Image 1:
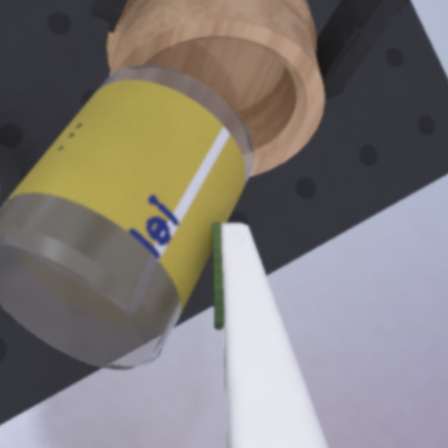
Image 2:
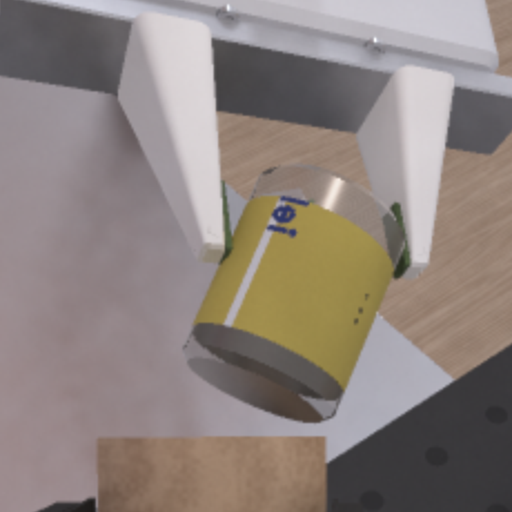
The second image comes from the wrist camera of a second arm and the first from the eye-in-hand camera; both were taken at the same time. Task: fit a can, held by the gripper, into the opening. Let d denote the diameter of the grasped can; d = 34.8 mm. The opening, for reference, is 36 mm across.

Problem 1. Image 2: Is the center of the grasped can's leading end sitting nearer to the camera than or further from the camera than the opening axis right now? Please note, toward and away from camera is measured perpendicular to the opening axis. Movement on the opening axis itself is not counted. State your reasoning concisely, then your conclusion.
Image 2: leading end at (255, 392), opening at (213, 436)
Image 1: leading end at (177, 127), opening at (215, 109)
Let g be the gap along the axis, d the offset away from image 2's camera, and s the offset to the right in image 2
s ≈ 9.0 mm
In image 2 it looks 9.3 mm out along the axis: 1.0 g = 9.3
In image 1 it looks 3.2 mm out along the axis: 0.68 g + 0.69 d - 0.26 s = 3.2
Solving: g = 9.3 mm, d = -1.1 mm
Answer: Nearer
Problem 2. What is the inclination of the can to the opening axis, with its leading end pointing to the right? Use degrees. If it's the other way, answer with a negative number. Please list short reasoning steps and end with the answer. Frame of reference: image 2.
Leading end at (255, 392)
30 mm back along its center line: (309, 266)
If it were straight, that would be at (253, 247)
The difference has a component of 57.1 px to the right
At about 4.72 px/mm, that's 57.1 / 4.72 = 12.1 mm
Its tail end leans asin(12.1 / 30) = 24° that way, so its leading end points to the left
Answer: -24
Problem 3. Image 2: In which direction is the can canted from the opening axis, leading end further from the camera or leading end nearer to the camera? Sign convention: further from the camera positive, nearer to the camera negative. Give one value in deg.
-9
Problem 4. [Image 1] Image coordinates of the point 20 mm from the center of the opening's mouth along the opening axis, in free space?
(219, 179)
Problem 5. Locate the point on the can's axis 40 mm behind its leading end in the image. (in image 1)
(72, 289)
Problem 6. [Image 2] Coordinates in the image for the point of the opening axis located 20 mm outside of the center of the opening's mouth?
(211, 341)
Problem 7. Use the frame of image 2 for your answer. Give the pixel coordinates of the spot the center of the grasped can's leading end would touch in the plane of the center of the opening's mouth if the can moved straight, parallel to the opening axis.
(256, 436)
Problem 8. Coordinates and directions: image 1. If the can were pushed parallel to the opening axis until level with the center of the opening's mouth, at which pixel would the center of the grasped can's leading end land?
(177, 97)
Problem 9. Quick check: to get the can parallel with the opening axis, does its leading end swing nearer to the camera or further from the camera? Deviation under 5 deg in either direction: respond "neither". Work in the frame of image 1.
neither
